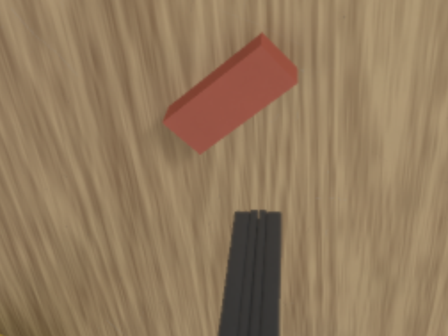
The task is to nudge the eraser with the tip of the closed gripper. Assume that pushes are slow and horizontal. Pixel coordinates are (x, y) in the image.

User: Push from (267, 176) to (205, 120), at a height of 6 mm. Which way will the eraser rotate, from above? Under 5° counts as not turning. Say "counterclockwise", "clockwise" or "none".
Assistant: clockwise
